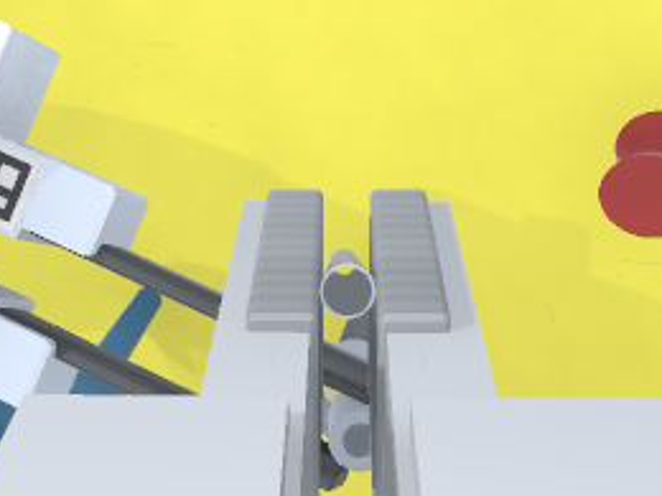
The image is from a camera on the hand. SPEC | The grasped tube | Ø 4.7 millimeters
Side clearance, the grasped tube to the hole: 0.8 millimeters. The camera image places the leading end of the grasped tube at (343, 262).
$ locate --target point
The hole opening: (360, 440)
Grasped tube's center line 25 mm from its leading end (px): (344, 266)
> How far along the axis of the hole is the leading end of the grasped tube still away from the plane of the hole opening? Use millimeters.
Can't tell exactly from nearly end-on: about 0 to 16 mm. A look from the side would settle it.
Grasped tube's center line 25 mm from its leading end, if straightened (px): (344, 266)
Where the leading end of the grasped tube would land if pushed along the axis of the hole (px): (343, 262)
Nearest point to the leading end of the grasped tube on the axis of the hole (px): (360, 442)
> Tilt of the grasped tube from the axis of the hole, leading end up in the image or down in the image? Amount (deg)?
0°
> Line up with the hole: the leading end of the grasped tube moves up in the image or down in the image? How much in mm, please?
32.0 mm down
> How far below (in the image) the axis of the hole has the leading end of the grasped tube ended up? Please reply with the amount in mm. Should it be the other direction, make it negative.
-32.0
